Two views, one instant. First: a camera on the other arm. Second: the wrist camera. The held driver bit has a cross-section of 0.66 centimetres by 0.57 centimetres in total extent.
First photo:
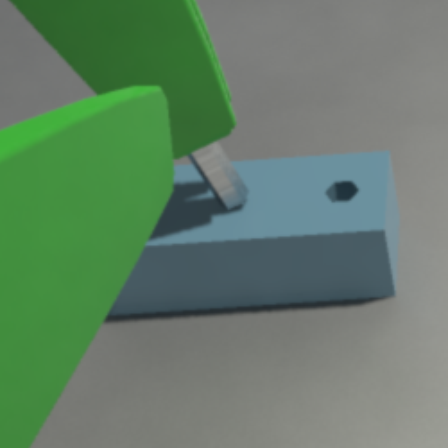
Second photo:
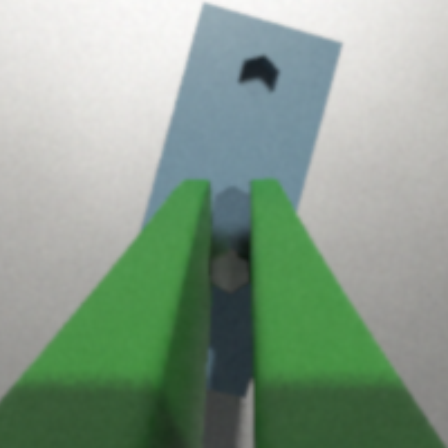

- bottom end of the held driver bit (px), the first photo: (235, 199)
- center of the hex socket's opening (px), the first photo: (342, 191)
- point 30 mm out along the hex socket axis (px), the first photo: (319, 74)
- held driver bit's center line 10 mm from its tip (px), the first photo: (212, 164)
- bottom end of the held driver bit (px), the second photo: (232, 203)
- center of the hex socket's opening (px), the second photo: (258, 75)
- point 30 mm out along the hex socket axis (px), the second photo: (283, 53)
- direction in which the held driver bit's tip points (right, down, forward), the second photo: [-0.01, -0.30, 0.96]
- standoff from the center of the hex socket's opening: 0.9 mm
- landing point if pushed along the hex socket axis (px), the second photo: (232, 203)
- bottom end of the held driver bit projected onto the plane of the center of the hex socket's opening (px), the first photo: (236, 202)

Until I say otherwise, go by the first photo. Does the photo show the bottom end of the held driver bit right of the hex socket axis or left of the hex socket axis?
left

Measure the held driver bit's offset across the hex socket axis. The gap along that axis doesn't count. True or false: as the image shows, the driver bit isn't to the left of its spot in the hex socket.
False

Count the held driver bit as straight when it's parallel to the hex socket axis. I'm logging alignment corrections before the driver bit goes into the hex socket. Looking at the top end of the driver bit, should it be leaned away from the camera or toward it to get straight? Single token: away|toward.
toward

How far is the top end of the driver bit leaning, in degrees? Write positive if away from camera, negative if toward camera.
+5.6°

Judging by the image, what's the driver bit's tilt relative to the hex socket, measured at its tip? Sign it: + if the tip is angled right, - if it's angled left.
14.4°

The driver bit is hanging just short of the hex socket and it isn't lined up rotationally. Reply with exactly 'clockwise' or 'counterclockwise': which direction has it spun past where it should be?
counterclockwise

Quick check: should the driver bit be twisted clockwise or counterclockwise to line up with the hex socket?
clockwise

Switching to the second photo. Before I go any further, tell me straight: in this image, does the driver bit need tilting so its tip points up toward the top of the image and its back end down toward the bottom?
No

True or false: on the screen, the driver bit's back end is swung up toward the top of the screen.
False

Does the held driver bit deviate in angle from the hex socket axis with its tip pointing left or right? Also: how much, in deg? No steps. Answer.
right, 5.4°

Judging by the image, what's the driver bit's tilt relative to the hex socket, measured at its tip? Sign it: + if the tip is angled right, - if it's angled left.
5.4°
